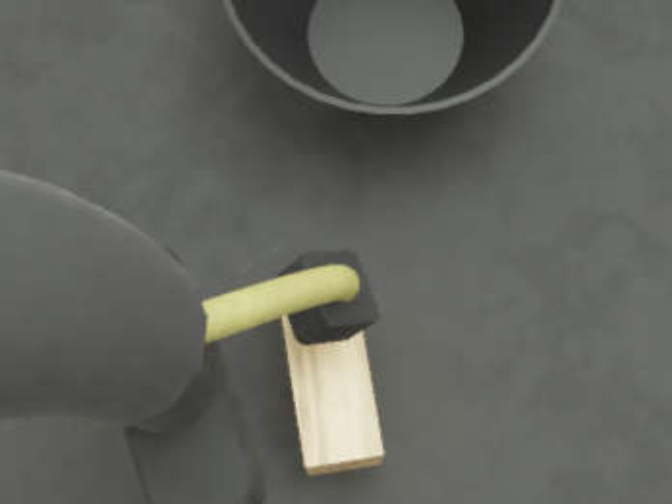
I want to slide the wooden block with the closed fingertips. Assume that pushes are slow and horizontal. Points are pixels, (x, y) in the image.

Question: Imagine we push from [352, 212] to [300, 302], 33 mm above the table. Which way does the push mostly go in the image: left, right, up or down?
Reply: down

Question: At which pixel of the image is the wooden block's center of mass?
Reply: [329, 374]

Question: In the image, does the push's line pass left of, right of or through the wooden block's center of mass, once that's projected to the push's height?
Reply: Left of it

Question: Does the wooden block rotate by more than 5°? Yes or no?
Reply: Yes
